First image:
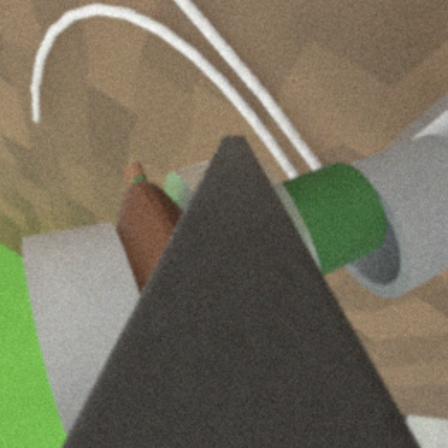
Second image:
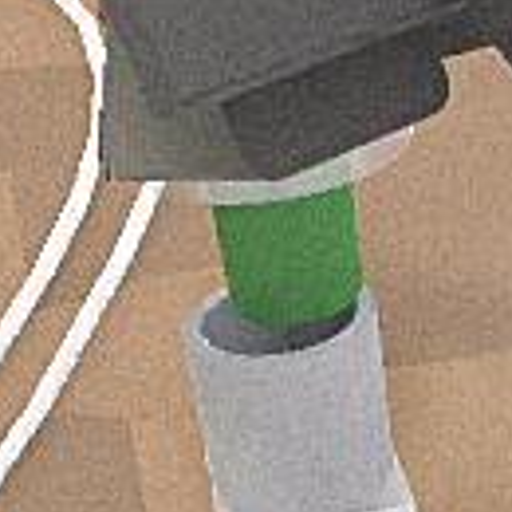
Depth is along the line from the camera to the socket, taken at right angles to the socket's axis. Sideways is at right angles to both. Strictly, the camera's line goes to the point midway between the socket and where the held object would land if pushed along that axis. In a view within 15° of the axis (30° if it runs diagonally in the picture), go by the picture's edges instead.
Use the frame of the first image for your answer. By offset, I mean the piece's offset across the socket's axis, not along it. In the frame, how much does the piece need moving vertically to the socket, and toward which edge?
6 mm, toward the bottom edge

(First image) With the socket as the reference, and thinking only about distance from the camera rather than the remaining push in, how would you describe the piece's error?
Closer to the camera than the target

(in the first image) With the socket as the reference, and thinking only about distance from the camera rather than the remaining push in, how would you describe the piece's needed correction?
Further from the camera

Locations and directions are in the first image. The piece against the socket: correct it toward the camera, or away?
away
